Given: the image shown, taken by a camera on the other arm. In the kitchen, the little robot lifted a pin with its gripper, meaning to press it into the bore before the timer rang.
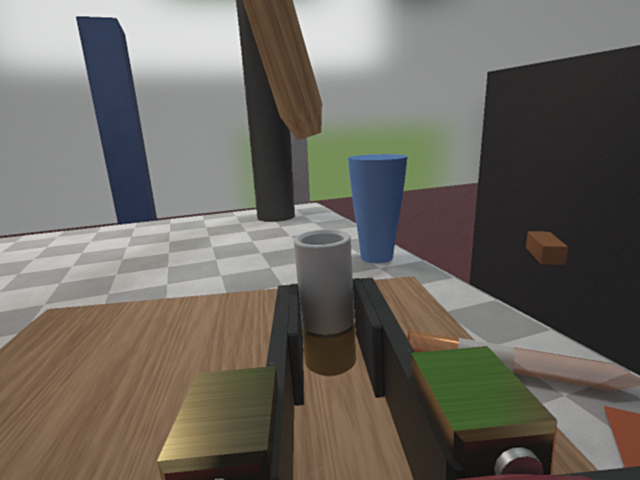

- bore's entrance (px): (322, 237)
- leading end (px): (309, 136)
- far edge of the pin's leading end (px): (309, 135)
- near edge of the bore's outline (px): (322, 243)
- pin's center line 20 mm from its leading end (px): (287, 65)
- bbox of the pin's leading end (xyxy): [296, 132, 321, 140]
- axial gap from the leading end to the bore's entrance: 30.0 mm
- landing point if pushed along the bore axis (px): (316, 233)

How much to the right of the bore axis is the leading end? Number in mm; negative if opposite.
-1.7

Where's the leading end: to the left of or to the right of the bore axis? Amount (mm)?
1.7 mm left

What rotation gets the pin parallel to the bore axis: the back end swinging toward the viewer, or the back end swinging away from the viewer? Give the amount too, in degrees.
1 deg away

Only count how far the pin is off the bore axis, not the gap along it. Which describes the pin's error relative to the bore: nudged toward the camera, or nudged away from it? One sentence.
It's nudged away from the camera.

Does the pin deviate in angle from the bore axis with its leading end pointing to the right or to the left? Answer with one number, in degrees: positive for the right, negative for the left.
13

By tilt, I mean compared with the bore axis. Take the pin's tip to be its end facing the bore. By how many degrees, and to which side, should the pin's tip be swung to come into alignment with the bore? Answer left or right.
13 degrees, left
